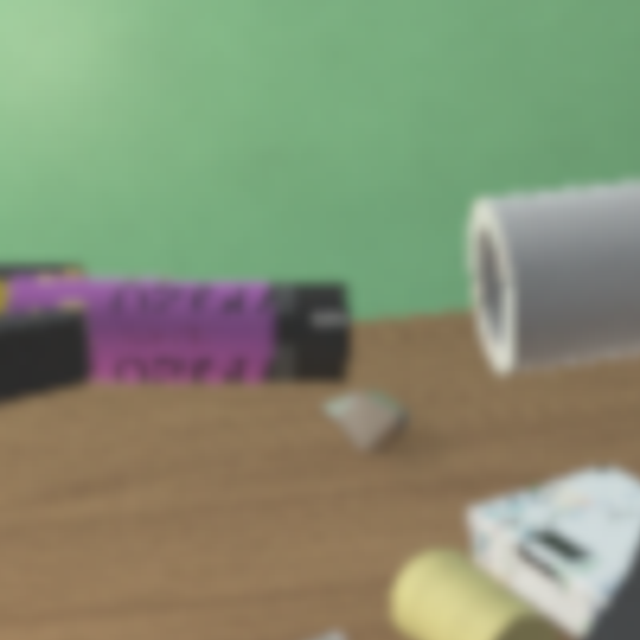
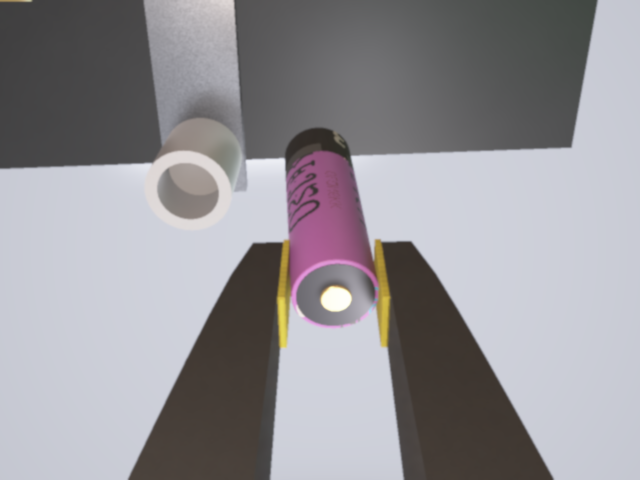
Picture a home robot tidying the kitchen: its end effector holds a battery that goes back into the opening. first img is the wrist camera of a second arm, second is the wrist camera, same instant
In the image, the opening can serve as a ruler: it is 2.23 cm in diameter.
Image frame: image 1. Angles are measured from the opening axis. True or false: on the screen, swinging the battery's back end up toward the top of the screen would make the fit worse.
True
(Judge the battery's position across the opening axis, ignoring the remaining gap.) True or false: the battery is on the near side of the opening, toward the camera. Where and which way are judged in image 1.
False
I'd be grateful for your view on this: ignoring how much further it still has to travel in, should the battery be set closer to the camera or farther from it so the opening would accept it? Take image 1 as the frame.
closer
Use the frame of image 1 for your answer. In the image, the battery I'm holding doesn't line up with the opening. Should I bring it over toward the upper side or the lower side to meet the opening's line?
upper
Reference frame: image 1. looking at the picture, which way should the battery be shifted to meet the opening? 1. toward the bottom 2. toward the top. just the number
2
